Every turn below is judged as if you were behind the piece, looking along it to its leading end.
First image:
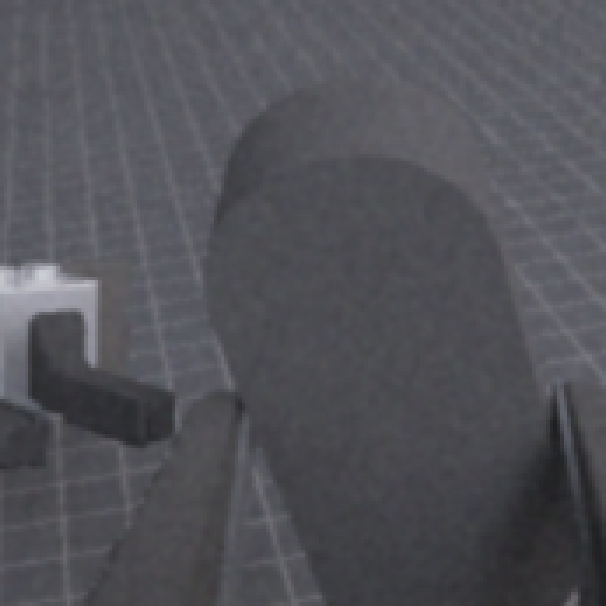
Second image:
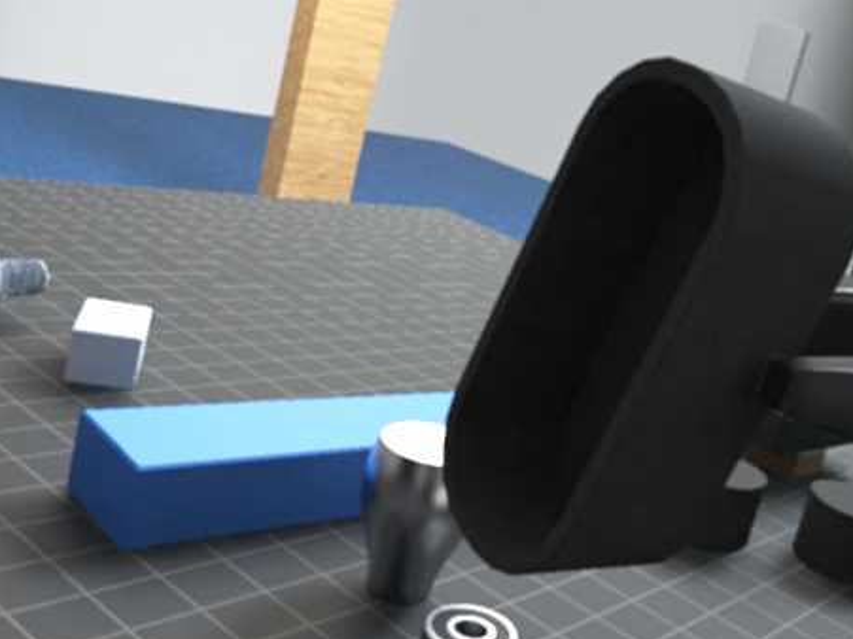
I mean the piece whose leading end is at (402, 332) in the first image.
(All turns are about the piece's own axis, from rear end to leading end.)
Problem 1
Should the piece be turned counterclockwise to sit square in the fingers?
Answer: no
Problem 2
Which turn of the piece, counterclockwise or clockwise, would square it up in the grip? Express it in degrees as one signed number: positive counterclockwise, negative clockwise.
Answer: -14
